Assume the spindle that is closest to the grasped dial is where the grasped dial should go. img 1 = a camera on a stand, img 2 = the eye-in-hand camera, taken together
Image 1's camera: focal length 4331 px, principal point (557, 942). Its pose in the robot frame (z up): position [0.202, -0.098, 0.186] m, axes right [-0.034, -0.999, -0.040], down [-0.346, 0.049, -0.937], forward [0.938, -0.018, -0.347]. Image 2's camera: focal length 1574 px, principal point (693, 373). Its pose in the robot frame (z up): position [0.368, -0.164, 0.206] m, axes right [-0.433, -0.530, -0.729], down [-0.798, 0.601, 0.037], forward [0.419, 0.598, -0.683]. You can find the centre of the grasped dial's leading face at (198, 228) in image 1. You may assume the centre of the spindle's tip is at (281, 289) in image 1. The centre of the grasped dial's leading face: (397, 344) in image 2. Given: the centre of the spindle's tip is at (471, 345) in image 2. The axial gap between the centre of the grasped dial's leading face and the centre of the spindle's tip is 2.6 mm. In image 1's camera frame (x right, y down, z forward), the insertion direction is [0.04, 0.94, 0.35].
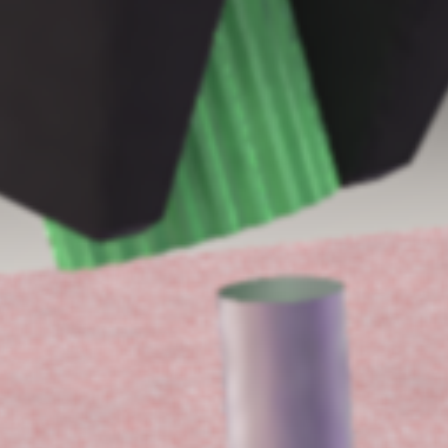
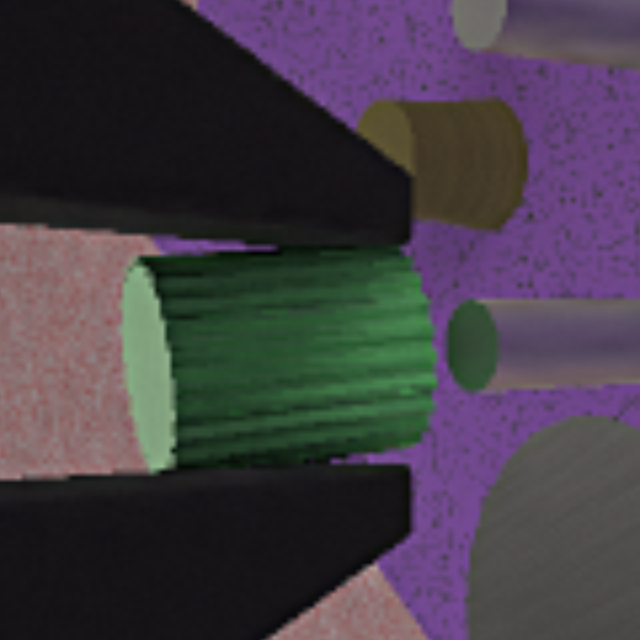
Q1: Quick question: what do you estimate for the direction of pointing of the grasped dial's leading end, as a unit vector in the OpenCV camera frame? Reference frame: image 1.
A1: [0.26, 0.93, 0.28]

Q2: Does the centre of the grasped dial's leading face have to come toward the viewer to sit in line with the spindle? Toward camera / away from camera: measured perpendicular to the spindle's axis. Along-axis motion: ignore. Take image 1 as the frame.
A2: Yes

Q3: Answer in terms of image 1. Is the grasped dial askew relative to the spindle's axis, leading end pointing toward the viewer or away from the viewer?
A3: Toward

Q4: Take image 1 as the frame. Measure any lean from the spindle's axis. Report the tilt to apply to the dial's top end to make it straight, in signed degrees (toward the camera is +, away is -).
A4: +5°

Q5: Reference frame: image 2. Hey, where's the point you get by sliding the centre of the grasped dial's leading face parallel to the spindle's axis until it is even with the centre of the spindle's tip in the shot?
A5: (427, 343)

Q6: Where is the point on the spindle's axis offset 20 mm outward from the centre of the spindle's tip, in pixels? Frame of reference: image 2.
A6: (208, 353)

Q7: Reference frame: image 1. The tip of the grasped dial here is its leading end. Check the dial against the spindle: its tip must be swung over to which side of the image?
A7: Left

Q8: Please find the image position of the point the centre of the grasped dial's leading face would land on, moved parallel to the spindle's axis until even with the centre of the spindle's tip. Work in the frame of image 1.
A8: (201, 279)

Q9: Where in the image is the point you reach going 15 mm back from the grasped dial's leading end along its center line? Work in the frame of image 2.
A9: (188, 366)

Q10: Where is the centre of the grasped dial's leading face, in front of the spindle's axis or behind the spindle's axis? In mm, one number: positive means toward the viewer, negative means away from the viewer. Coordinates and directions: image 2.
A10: -5.5

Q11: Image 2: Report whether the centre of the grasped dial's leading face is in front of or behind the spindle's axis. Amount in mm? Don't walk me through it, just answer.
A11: Behind, 5.5 mm
